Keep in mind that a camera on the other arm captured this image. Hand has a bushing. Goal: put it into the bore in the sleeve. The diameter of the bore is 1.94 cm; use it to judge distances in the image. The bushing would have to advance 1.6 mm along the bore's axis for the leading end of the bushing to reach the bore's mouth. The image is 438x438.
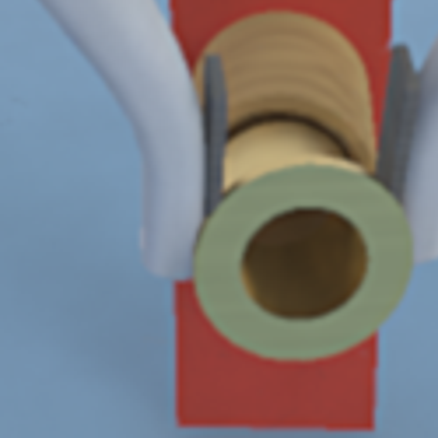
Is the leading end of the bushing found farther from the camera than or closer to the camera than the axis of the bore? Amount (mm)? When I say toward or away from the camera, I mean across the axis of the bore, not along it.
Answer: 0.1 mm closer
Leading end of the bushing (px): [278, 191]
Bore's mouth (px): [278, 186]
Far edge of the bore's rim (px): [278, 254]
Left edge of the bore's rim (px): [201, 186]
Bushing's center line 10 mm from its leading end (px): [291, 228]
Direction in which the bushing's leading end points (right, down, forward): [-0.09, -0.42, 0.90]
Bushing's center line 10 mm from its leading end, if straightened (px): [278, 228]
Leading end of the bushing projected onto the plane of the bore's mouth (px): [278, 186]
